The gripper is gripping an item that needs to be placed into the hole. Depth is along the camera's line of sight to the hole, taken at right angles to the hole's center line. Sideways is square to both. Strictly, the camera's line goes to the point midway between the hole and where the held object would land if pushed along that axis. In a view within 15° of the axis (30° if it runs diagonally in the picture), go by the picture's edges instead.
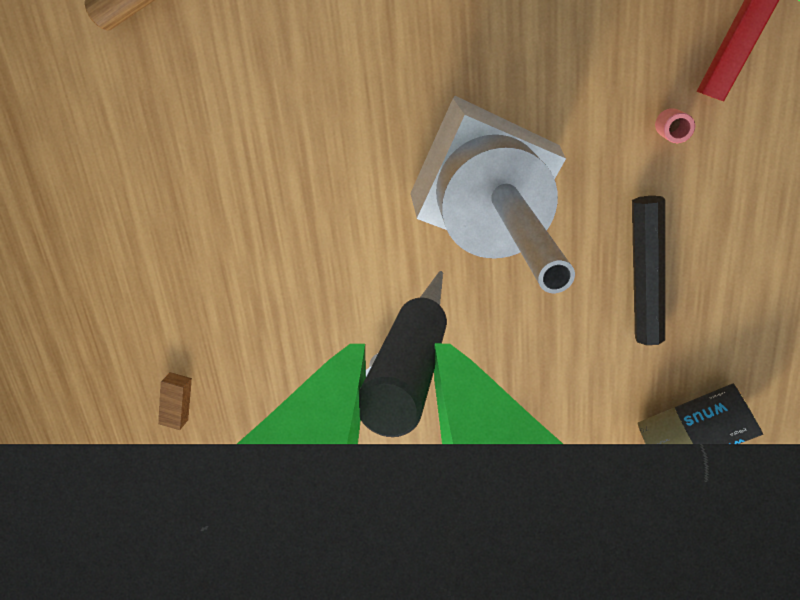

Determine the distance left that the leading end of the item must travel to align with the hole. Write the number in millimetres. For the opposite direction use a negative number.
-35.1

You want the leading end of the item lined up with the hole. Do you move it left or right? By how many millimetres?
Right, 35.1 mm

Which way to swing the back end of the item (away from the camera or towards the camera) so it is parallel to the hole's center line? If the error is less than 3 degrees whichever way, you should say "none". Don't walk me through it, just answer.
Away

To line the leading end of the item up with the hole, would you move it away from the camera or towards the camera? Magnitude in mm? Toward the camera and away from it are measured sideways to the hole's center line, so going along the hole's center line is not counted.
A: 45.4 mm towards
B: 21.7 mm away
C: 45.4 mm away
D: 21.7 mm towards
B

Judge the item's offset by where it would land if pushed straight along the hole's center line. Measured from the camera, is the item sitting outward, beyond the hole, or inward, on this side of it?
Inward

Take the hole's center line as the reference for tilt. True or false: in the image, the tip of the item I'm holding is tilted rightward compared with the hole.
True

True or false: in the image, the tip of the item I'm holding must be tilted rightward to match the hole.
False
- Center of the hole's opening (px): [556, 277]
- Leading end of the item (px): [440, 273]
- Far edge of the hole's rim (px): [561, 288]
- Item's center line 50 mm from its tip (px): [419, 326]
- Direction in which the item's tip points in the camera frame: [0.17, -0.32, 0.93]
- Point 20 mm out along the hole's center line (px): [575, 305]
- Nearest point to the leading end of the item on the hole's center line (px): [558, 279]
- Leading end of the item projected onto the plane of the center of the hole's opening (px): [440, 271]
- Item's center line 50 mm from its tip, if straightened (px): [464, 357]
